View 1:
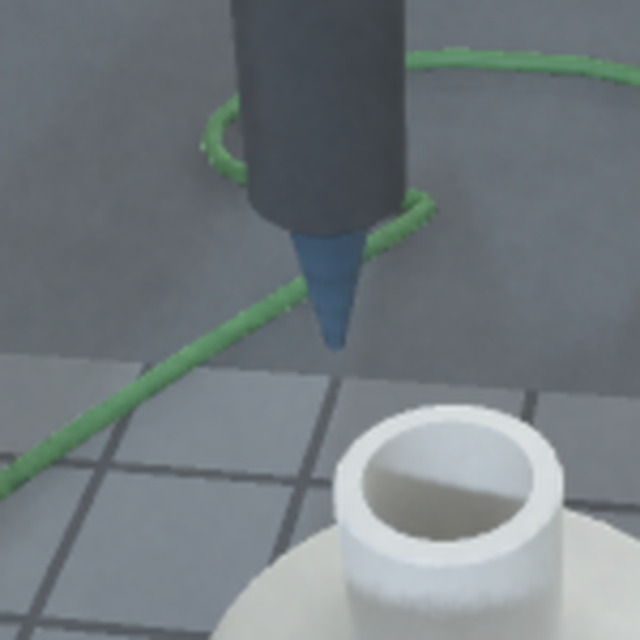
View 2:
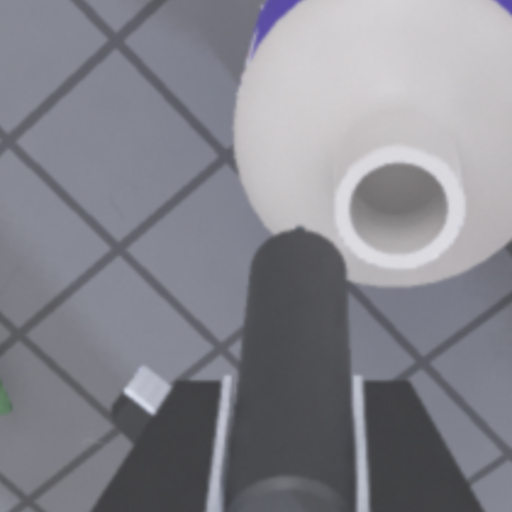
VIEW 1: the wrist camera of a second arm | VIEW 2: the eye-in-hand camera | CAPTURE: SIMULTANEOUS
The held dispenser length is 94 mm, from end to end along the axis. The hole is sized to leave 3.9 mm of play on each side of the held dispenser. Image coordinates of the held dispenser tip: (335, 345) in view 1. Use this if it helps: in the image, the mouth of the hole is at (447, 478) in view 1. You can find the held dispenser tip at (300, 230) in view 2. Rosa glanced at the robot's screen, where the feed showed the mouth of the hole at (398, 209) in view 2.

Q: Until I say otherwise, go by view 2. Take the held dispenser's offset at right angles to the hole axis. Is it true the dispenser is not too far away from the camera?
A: No
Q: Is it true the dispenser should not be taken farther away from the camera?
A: Yes
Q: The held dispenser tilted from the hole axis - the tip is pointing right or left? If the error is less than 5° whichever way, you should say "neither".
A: neither
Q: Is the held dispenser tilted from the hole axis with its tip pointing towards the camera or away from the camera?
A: Away
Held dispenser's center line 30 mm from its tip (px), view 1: (322, 90)
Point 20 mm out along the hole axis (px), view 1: (436, 321)
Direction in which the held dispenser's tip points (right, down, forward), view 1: [0.01, 0.78, 0.63]
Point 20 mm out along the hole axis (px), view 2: (400, 258)
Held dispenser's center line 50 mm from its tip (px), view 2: (295, 362)
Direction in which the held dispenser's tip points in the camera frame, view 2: [0.00, -0.48, 0.88]
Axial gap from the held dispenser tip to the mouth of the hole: 7.5 mm
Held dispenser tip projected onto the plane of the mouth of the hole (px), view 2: (301, 212)
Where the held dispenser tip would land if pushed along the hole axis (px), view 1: (342, 400)
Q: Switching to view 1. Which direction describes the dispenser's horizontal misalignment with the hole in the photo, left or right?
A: Left
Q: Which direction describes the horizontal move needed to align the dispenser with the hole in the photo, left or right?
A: Right
